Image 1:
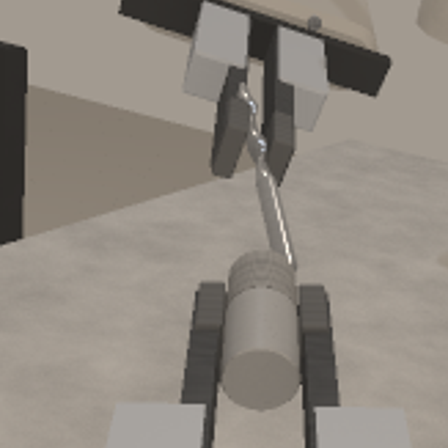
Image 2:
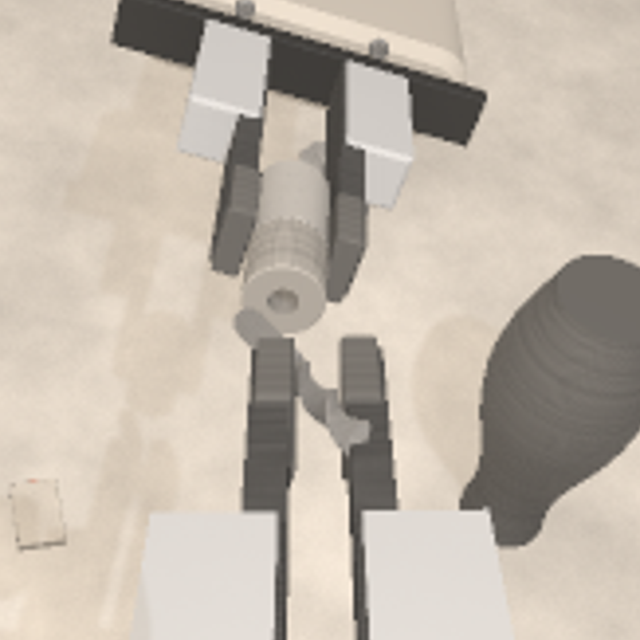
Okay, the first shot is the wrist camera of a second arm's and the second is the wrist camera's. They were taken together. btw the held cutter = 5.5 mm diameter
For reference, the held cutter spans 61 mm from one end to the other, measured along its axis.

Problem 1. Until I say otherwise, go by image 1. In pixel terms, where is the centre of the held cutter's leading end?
(287, 270)
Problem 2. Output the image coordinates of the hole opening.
(262, 278)
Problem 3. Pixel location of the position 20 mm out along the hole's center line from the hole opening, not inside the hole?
(262, 237)
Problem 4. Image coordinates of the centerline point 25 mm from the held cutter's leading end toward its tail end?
(267, 190)
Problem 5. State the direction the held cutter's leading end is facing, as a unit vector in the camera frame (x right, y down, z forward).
[0.19, 0.85, -0.50]
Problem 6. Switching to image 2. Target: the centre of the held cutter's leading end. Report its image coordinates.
(247, 321)
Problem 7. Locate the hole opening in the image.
(283, 301)
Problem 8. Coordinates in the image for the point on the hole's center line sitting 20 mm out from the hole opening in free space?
(278, 371)
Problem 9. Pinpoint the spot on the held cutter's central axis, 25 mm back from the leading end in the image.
(285, 361)
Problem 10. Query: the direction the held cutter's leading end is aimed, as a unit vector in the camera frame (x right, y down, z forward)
[-0.30, -0.29, 0.91]
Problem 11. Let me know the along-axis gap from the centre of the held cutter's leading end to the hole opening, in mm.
6 mm
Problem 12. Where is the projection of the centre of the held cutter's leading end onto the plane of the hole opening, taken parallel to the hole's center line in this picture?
(249, 300)
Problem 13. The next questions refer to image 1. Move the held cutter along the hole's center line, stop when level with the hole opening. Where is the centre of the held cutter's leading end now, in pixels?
(287, 284)
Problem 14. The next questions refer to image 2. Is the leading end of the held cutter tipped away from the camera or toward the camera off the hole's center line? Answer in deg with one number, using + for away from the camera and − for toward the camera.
23.8
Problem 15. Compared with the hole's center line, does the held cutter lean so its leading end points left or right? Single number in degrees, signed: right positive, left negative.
-16.2
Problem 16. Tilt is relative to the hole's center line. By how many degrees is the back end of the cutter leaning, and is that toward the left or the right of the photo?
16.2°, toward the right.
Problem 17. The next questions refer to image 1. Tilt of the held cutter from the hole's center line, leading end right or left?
Right
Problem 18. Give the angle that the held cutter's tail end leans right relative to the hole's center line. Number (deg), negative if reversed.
-10.7
